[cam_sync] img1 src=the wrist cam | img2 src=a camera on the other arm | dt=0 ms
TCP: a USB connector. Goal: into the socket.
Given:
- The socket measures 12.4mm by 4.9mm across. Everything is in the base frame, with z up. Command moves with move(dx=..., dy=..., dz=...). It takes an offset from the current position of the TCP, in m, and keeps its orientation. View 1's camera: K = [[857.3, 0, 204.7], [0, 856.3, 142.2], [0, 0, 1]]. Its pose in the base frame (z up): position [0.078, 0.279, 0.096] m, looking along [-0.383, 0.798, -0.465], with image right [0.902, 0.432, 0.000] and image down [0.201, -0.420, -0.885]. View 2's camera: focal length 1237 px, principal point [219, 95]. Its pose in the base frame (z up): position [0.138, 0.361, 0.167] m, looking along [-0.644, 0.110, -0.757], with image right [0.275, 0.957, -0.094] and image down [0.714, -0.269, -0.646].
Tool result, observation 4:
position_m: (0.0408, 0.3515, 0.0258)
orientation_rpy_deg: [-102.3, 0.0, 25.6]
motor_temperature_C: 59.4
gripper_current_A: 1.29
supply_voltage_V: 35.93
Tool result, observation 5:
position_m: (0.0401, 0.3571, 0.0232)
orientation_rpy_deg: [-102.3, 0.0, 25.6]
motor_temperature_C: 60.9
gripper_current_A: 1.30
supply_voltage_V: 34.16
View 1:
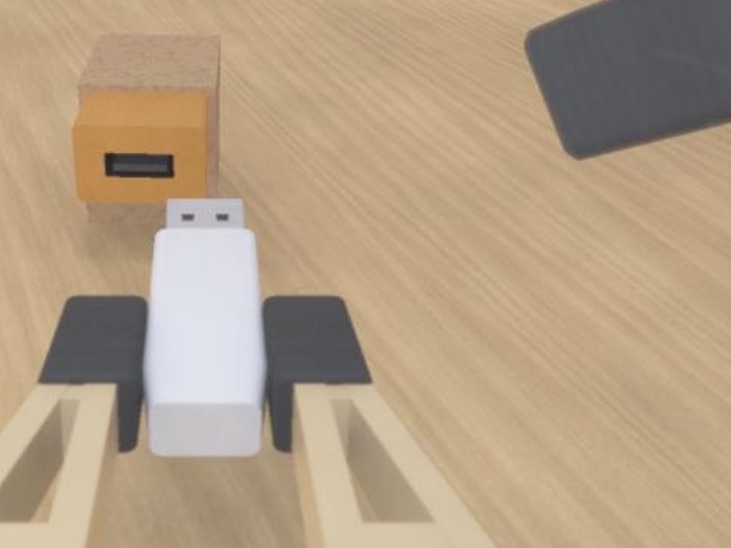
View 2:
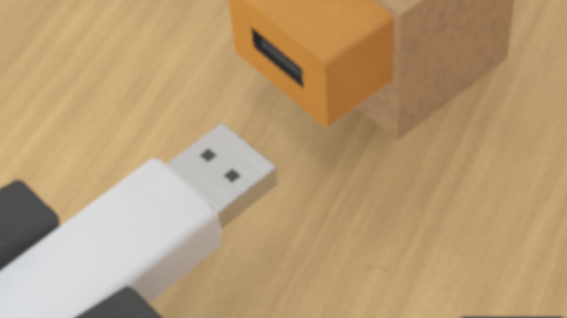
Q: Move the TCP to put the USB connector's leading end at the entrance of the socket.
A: move(dx=-0.0176, dy=0.0097, dz=-0.0011)
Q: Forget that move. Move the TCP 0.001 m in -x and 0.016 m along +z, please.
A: move(dx=-0.0010, dy=0.0000, dz=0.0160)
